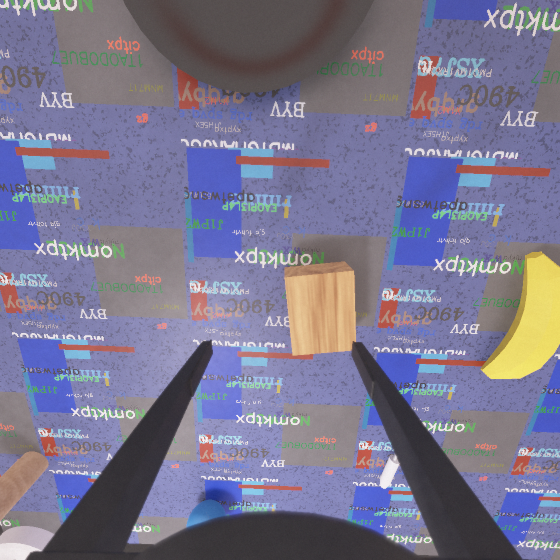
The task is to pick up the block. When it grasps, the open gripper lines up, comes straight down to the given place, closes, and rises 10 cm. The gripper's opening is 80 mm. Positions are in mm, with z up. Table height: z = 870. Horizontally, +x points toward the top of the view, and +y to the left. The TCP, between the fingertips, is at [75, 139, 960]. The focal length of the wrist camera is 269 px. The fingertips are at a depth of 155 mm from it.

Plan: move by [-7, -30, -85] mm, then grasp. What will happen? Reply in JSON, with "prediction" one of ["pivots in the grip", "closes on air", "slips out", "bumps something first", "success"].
{"prediction": "success"}

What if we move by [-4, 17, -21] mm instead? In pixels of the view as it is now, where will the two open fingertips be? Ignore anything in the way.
[194, 335] and [316, 336]

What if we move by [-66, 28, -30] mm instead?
[191, 403] and [297, 404]

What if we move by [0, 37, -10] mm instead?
[157, 337] and [287, 339]
